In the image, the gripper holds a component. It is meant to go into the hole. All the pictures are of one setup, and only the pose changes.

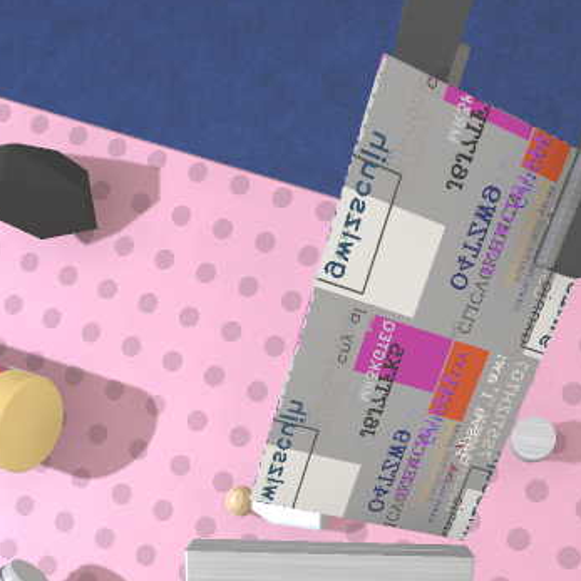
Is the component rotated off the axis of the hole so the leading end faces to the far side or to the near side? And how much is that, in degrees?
9° to the far side
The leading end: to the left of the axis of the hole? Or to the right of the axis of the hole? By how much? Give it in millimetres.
7.2 mm right
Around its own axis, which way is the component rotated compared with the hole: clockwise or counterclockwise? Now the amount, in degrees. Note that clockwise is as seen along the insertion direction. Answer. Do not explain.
18° counterclockwise
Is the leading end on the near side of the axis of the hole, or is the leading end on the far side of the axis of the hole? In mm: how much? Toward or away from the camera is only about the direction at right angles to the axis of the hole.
1.0 mm to the far side
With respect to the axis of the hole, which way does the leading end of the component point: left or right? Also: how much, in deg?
17° left
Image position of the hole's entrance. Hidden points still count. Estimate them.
(331, 547)

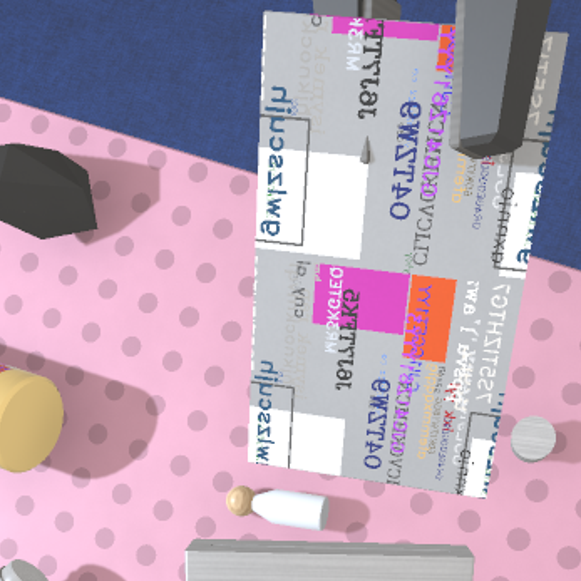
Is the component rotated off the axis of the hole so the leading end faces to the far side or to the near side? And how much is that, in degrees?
11° to the far side
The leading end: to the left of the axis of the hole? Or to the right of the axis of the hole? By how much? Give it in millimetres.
7.0 mm right
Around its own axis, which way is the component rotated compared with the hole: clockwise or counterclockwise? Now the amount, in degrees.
12° clockwise
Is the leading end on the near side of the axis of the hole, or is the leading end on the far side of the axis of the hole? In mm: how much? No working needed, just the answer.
0.5 mm to the near side
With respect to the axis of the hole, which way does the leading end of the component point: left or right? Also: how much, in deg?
4° left
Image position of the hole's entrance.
(331, 547)

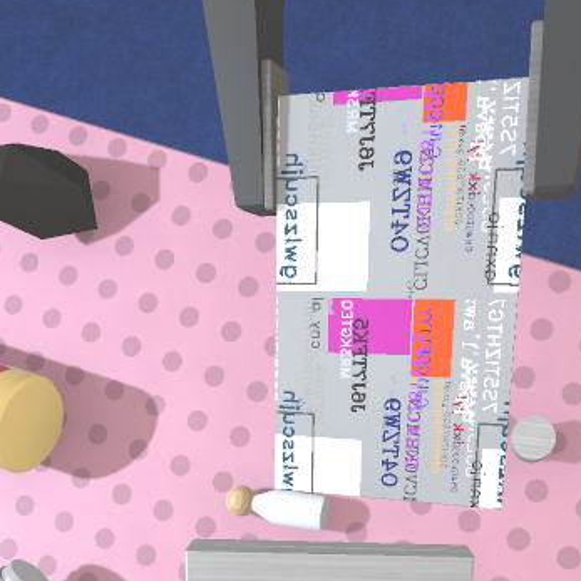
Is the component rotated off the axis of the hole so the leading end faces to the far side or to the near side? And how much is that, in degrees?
0°
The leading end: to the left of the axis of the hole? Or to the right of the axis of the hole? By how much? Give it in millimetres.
11.5 mm right
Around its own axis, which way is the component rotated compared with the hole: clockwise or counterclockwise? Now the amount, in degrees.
19° clockwise
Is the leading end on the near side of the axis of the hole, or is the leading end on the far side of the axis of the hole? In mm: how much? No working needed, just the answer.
4.3 mm to the far side
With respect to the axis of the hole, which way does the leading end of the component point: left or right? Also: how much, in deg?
0°
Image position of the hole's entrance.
(331, 547)

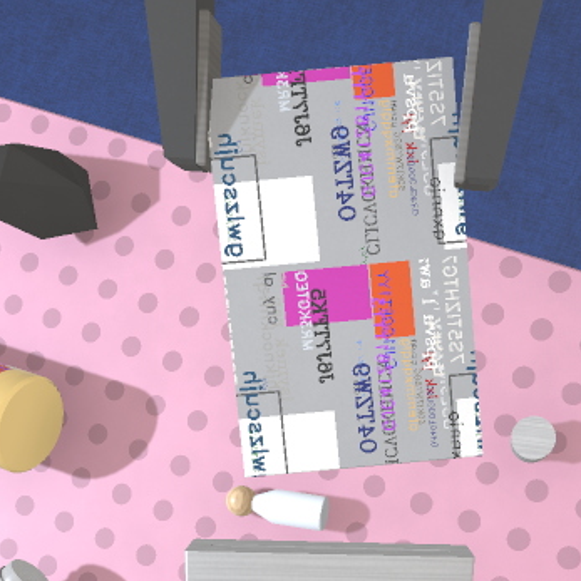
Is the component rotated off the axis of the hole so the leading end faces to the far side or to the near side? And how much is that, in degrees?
7° to the near side
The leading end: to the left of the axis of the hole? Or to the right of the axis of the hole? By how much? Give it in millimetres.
6.9 mm right
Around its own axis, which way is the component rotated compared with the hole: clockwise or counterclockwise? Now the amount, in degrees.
2° clockwise
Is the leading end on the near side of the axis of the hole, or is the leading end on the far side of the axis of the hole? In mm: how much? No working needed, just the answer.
2.8 mm to the far side
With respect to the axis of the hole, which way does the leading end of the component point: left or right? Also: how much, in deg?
7° right
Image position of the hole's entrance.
(331, 547)

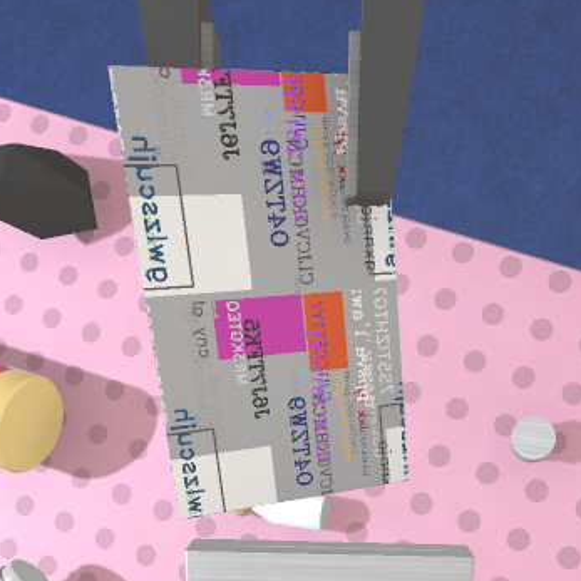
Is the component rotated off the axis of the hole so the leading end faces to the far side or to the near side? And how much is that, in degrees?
4° to the far side
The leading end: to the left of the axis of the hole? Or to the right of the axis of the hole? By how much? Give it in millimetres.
7.3 mm left
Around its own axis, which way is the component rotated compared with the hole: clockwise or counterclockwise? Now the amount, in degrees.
19° counterclockwise
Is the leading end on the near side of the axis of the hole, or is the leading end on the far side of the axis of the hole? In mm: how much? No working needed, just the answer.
2.7 mm to the far side
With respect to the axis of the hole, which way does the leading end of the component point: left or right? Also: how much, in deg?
7° right
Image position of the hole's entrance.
(331, 547)

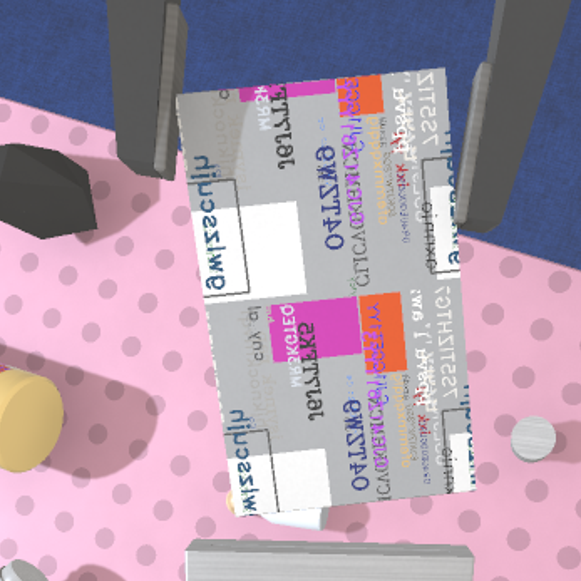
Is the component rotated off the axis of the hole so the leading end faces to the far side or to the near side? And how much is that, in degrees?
0°
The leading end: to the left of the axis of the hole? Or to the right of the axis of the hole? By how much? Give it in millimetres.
5.3 mm right
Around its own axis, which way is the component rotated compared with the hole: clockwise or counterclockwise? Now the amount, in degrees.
0°
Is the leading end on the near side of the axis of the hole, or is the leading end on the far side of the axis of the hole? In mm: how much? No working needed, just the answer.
1.0 mm to the near side
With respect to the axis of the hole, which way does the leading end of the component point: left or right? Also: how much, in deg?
8° right
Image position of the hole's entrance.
(331, 547)

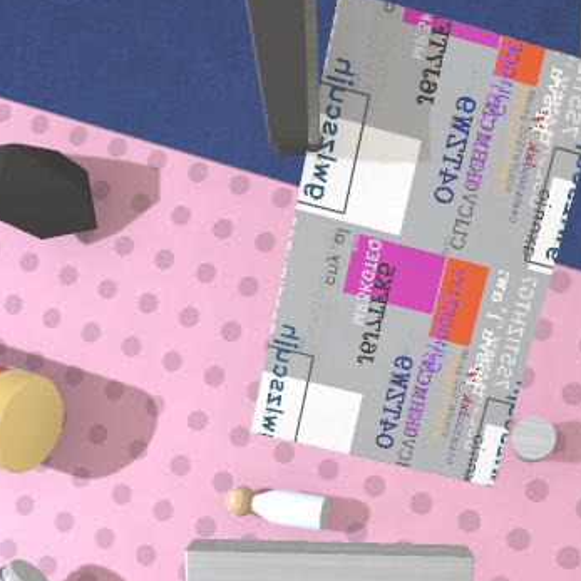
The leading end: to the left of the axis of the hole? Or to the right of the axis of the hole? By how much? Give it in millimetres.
8.7 mm right
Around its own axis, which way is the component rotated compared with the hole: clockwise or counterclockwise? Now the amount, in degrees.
0°
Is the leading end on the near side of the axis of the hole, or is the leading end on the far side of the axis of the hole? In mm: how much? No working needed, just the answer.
3.1 mm to the near side
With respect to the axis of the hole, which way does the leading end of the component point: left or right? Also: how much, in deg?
11° left
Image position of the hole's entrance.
(331, 547)

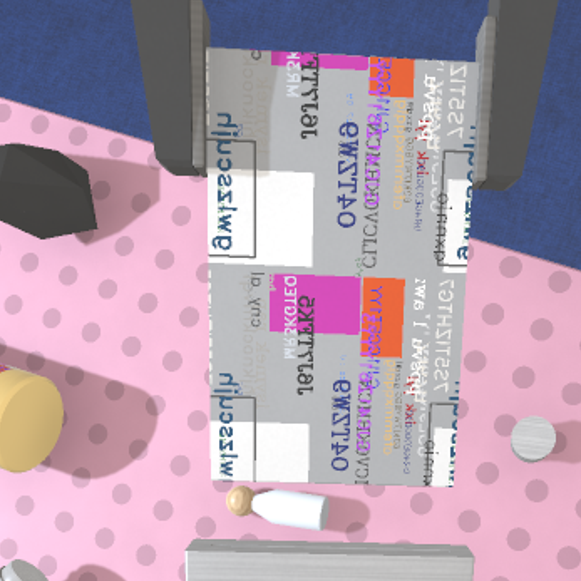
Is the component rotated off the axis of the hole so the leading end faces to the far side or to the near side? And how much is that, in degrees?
0°
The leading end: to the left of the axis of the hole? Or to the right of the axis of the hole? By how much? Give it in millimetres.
0.0 mm
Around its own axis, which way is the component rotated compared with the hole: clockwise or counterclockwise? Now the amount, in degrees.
0°
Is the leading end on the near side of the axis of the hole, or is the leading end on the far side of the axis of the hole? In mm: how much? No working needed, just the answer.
0.0 mm
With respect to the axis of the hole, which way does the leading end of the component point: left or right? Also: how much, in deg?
0°
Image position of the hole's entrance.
(331, 547)
